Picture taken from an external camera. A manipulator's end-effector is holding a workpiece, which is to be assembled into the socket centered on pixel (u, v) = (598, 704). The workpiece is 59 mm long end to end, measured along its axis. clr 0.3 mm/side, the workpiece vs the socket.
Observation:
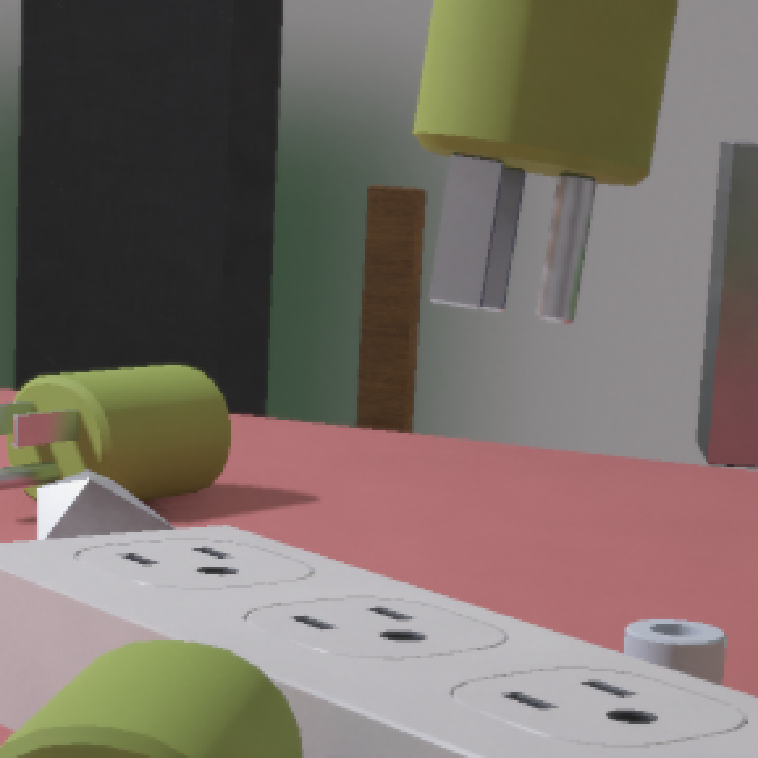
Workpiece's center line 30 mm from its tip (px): (547, 64)
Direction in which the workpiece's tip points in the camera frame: [-0.16, 0.98, 0.13]
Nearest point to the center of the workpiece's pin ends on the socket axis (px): (625, 336)
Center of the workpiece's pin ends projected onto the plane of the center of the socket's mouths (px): (485, 662)

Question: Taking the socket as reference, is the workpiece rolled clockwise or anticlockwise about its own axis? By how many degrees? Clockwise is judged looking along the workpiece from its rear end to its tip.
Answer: Anticlockwise, 37.4°

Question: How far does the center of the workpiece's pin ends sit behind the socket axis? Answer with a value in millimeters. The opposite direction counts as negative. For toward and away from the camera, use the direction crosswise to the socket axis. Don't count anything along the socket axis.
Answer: 17.1

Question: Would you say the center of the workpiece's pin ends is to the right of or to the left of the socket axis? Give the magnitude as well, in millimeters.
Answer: Left, 14.1 mm

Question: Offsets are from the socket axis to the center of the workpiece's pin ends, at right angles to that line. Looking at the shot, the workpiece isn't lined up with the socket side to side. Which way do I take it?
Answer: Right

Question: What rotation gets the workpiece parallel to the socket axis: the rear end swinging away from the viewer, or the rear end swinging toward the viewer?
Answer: Toward

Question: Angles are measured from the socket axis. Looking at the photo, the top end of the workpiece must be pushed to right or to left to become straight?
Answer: left

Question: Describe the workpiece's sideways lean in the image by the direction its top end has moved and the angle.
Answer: Right, 5.3°
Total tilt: 7.3°
